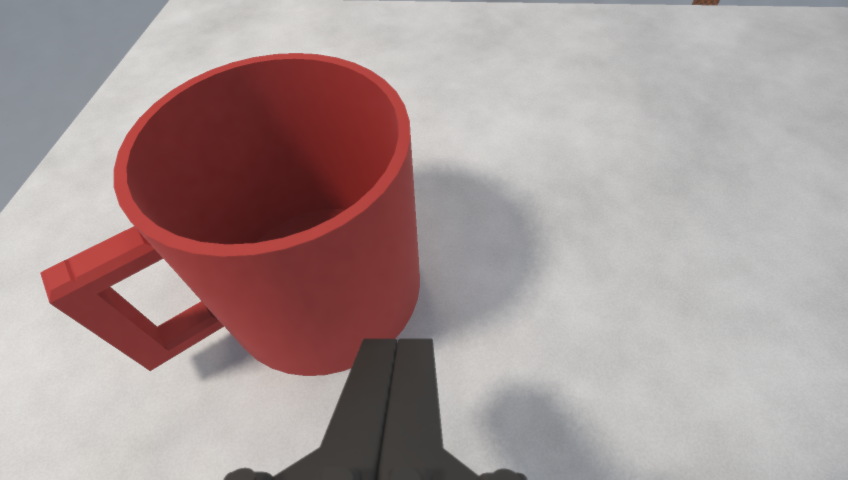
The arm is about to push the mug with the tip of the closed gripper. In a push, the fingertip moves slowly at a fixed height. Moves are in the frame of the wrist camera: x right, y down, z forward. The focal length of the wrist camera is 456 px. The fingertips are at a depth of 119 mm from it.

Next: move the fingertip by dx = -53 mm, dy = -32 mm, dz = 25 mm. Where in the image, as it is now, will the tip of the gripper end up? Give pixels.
(233, 242)

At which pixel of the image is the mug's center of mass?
(292, 242)

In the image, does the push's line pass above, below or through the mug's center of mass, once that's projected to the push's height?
Below it

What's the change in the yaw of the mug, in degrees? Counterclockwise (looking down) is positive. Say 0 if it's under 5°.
-28
